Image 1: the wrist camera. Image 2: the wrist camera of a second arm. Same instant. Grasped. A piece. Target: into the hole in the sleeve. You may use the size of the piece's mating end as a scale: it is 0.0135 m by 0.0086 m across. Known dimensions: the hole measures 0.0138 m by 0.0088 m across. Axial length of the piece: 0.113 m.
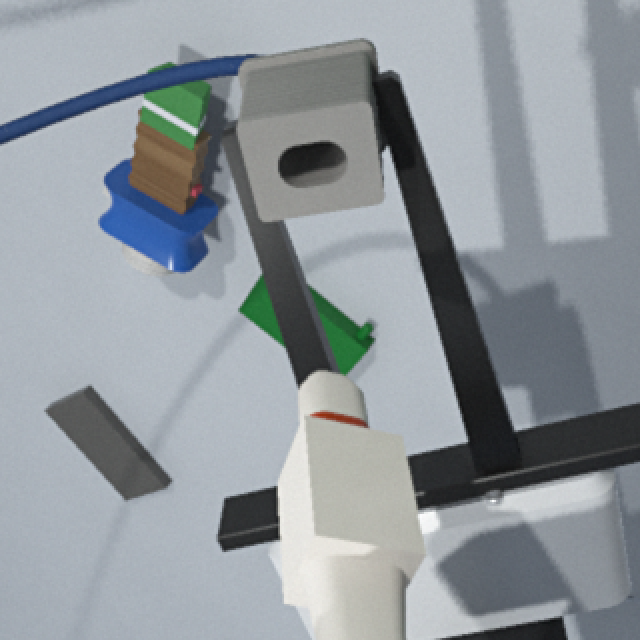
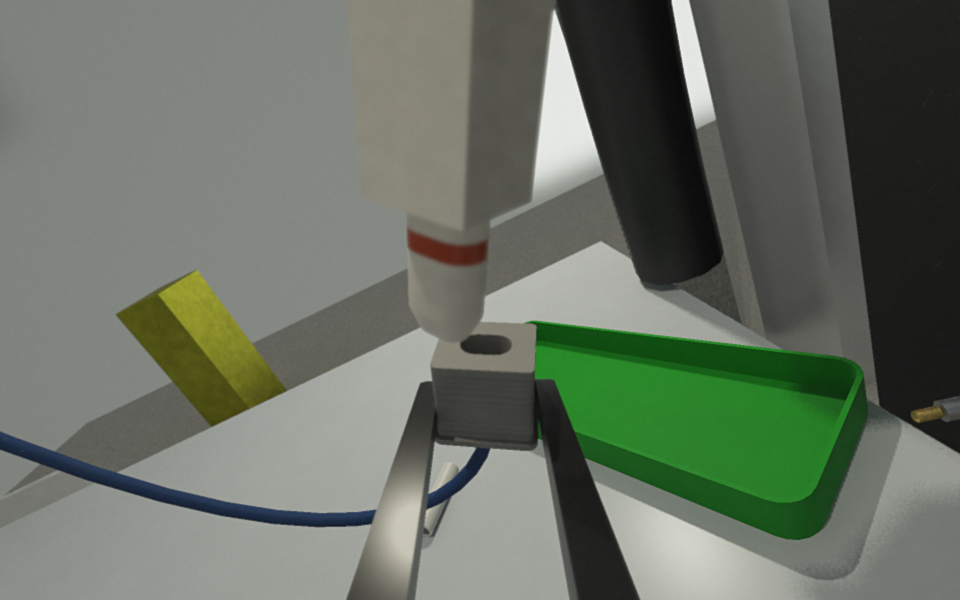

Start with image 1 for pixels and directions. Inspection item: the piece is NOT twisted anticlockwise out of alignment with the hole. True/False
True

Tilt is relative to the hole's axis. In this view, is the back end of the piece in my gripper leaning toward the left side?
No

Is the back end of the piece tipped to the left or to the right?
right

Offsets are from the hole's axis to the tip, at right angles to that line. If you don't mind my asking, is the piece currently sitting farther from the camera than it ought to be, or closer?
farther

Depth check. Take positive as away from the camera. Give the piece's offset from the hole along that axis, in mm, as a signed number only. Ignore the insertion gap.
+32.1

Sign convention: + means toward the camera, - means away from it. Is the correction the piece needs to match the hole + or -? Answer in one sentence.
The correction is +.

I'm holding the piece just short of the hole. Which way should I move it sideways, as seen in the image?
Left.

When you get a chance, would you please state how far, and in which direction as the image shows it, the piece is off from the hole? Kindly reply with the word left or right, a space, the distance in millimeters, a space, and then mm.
right 4.6 mm

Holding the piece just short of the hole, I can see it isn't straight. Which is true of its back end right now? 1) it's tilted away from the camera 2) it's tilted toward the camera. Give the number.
2

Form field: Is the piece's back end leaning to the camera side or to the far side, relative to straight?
The back end leans 3° to the camera side.
